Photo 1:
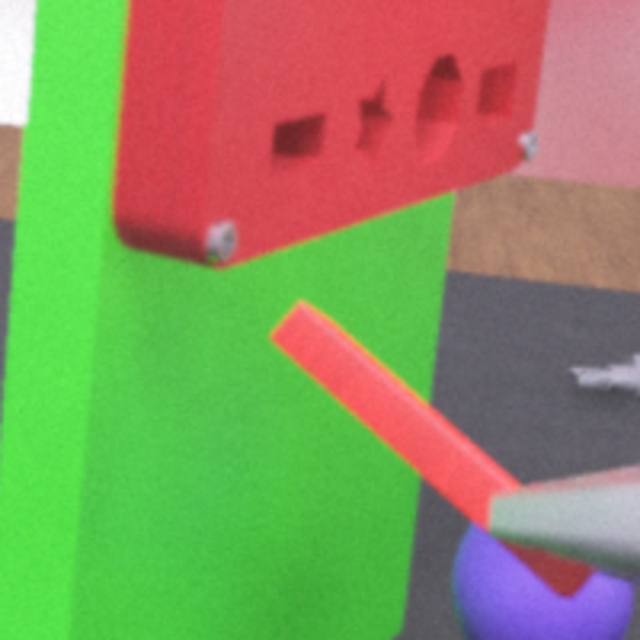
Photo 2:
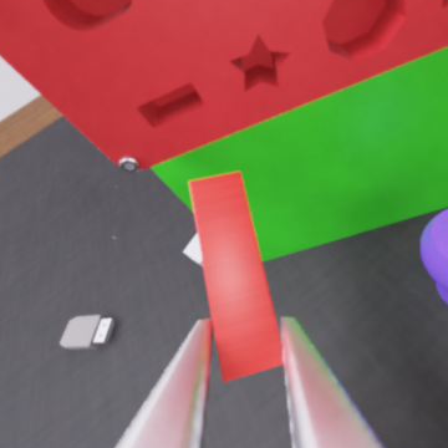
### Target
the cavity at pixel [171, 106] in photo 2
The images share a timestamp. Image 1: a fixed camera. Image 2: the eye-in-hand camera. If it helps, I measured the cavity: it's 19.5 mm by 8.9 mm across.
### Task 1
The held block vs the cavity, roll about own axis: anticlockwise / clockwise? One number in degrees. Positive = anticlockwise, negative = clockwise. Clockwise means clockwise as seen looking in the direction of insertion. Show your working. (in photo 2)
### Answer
Across its tip, its midline runs from [189, 184] to [240, 174]
Matched to the cavity, that would run from [192, 187] to [238, 171]
So it's rolled about 24° clockwise
Answer: -24
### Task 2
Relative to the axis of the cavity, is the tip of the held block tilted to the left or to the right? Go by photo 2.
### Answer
Left
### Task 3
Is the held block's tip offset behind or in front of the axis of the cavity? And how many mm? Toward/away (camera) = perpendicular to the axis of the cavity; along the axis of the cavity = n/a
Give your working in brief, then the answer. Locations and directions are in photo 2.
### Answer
Photo 2: tip at [215, 179], cavity at [171, 106]
Photo 1: tip at [298, 327], cavity at [298, 143]
Let g be the gap along the axis, d the offset away from photo 2's camera, and s the offset to the right in photo 2
s ≈ 16.3 mm
In photo 2 it looks 22.3 mm out along the axis: 0.55 g + 0.83 d - 0.13 s = 22.3
In photo 1 it looks 5.8 mm out along the axis: 0.9 g - 0.16 d + 0.4 s = 5.8
Solving: g = 4.0 mm, d = 26.8 mm
Answer: Behind, 26.8 mm
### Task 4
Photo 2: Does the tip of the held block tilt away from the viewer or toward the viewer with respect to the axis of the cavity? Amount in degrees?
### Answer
Toward, 25°
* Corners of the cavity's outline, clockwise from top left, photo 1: [273, 123], [326, 111], [321, 161], [268, 176]
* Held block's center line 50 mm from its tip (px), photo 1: [529, 532]
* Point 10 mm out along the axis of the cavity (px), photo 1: [352, 153]
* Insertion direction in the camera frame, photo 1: [-0.79, -0.17, 0.59]
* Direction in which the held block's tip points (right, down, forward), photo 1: [-0.65, -0.61, 0.45]
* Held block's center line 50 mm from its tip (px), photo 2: [245, 329]
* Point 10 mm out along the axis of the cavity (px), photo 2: [167, 125]
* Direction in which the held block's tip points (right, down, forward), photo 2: [-0.23, -0.91, 0.34]
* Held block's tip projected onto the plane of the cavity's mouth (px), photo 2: [215, 171]
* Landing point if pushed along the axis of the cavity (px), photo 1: [276, 322]
